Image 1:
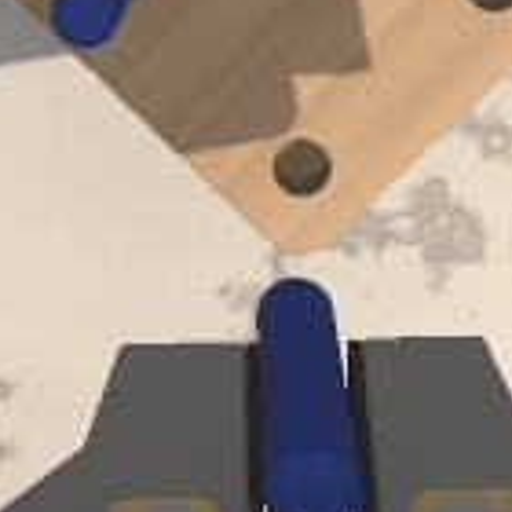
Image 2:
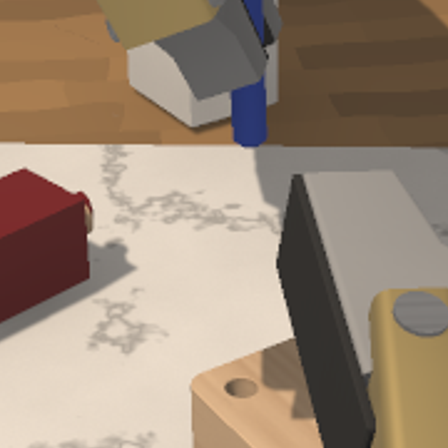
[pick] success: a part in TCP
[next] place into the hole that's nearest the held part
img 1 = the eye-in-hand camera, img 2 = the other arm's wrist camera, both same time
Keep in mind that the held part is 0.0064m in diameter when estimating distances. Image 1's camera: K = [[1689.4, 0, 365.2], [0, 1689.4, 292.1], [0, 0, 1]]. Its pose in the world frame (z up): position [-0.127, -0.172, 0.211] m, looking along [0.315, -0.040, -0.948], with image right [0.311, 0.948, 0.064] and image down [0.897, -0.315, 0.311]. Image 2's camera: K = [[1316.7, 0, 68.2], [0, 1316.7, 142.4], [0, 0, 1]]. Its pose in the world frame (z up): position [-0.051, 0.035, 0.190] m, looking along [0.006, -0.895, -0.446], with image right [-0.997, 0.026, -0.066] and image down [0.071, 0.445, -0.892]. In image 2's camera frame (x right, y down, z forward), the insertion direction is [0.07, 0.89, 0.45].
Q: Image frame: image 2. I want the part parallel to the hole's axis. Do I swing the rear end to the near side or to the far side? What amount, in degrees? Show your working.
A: Tip at (250, 143)
10 mm back along its center line: (248, 94)
If it were straight, that would be at (249, 94)
The difference has a component of 0.1 px to the near side
At about 2.29 px/mm, that's 0.1 / 2.29 = 0.0 mm
Its rear end leans asin(0.0 / 10) = 0° that way
Final answer: 0°
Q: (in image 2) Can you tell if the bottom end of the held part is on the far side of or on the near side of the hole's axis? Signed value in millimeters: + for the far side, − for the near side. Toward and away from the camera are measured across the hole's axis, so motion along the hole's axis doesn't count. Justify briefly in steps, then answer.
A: Image 2: tip at (250, 143), hole at (241, 387)
Image 1: tip at (294, 309), hole at (301, 168)
Let g be the gap along the axis, d the offset away from image 2's camera, and s the offset to the right in image 2
s ≈ 2.0 mm
In image 2 it looks 44.7 mm out along the axis: 0.8 g + 0.61 d = 44.7
In image 1 it looks -1.9 mm across the axis (right is positive): -1.0 d - 0.08 s = -1.9
Solving: g = 54.5 mm, d = 1.7 mm
Final answer: +1.7
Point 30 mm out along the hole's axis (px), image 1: (309, 242)
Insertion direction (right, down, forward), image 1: [-0.06, -0.31, 0.95]
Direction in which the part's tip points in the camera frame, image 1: [-0.08, -0.34, 0.94]
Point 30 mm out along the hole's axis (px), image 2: (240, 261)
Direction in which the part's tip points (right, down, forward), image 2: [0.10, 0.89, 0.45]
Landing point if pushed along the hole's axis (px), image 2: (251, 382)
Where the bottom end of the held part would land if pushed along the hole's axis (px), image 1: (283, 154)
